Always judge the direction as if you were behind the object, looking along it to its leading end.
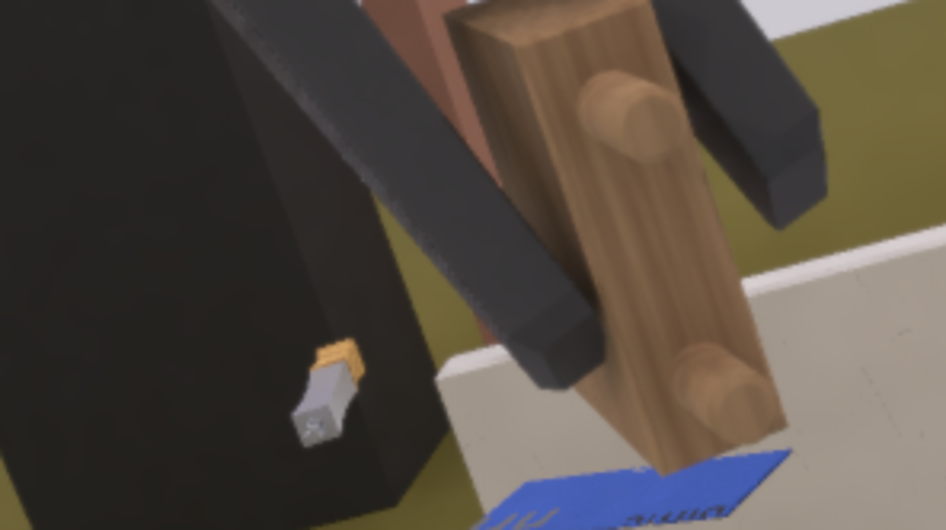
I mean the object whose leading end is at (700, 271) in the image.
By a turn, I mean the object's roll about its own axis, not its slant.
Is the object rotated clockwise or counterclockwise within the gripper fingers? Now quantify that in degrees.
Counterclockwise, 16 degrees

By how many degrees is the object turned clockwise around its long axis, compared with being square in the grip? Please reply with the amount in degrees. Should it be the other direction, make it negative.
-16
